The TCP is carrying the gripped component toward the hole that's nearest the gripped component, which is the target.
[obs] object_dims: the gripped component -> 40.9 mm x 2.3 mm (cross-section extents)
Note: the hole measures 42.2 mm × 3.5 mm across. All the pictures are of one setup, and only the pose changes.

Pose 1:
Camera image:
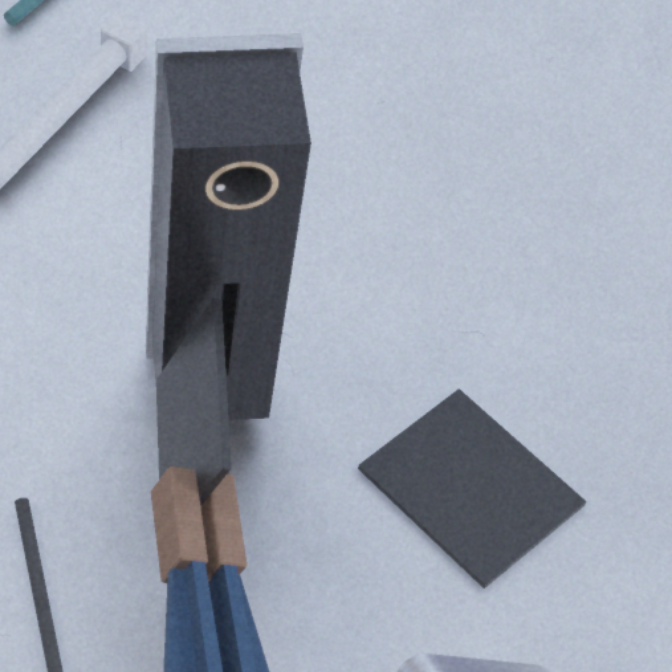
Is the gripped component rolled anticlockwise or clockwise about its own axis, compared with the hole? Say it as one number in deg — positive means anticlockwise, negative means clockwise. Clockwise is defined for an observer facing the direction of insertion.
-19
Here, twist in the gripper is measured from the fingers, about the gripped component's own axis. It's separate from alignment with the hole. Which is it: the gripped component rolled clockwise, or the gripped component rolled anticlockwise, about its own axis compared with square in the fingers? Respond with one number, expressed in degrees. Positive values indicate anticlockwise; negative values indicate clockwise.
+2
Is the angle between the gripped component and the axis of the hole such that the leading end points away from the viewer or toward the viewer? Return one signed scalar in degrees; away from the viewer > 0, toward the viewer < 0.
-1
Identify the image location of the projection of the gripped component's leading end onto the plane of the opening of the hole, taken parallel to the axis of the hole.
(186,332)

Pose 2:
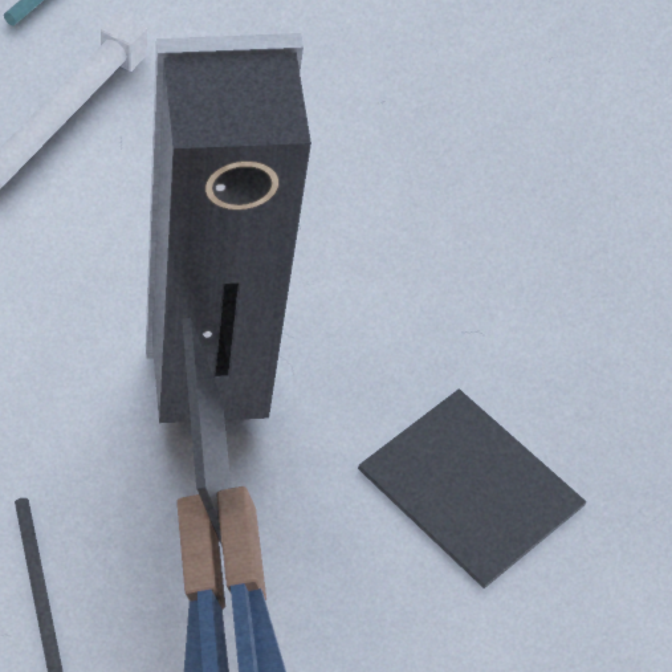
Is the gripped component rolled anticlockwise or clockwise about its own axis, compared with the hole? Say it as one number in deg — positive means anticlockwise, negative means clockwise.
+15
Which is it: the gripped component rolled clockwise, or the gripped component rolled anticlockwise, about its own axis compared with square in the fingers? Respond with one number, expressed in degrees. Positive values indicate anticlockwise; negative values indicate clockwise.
-2
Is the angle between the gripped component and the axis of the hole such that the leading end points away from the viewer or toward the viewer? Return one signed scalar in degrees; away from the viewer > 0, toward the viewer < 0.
0
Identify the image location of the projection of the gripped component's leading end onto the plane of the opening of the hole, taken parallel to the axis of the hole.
(200,336)

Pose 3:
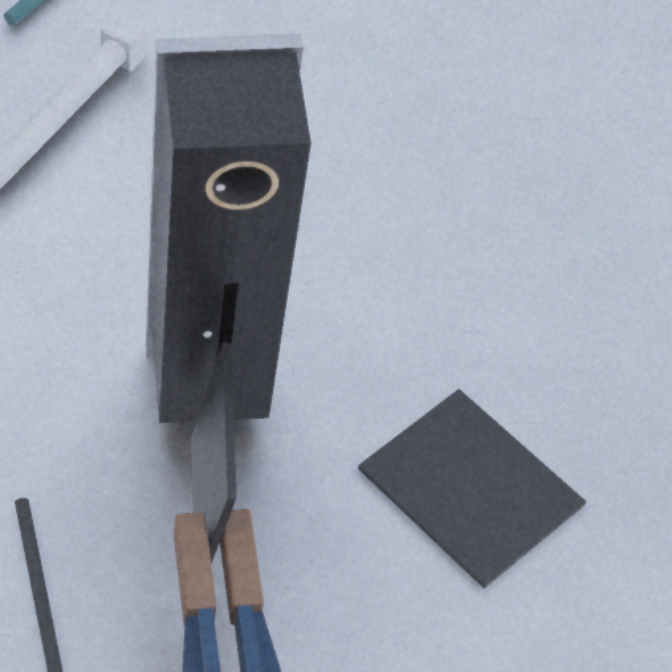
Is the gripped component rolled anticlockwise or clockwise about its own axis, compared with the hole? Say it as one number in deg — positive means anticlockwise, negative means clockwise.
-9
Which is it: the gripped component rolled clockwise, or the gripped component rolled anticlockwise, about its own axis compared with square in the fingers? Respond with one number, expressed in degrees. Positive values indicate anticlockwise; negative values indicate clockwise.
-9
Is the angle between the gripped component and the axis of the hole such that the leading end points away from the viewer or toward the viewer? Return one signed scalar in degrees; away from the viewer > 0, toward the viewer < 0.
+6
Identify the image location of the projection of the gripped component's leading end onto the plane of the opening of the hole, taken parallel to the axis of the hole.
(208,368)

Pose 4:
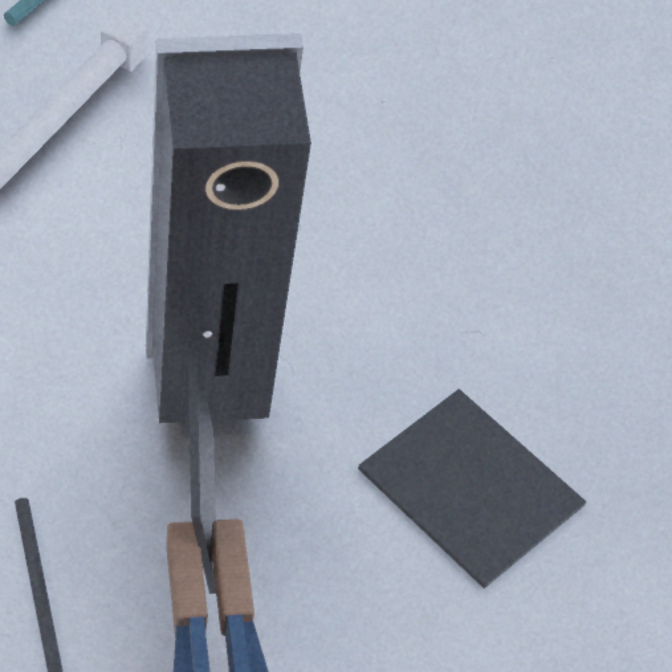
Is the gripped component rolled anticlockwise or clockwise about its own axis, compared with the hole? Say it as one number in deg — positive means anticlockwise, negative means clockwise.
+9
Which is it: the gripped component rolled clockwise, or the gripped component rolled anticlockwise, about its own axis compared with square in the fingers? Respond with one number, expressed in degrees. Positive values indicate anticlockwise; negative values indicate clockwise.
+9
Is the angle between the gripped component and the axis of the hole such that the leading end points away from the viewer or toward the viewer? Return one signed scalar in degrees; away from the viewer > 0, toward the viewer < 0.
+1
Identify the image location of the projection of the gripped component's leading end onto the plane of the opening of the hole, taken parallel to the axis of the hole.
(197,354)

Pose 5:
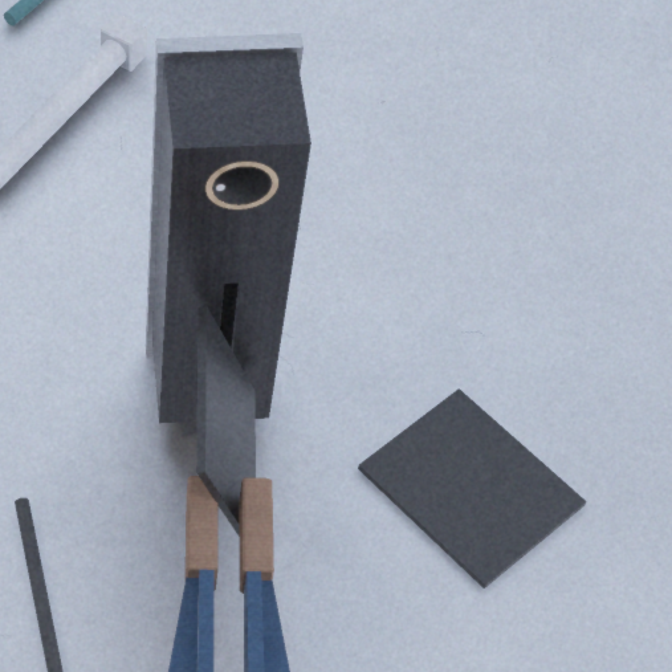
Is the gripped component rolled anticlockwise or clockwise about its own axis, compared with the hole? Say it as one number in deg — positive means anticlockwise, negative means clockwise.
+22
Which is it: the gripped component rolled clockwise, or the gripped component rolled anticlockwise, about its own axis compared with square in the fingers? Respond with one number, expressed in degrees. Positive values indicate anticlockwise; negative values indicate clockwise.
+22
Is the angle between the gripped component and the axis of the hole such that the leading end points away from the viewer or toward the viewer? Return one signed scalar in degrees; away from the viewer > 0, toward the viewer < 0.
+1
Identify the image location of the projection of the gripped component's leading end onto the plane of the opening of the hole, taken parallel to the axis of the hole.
(226,340)
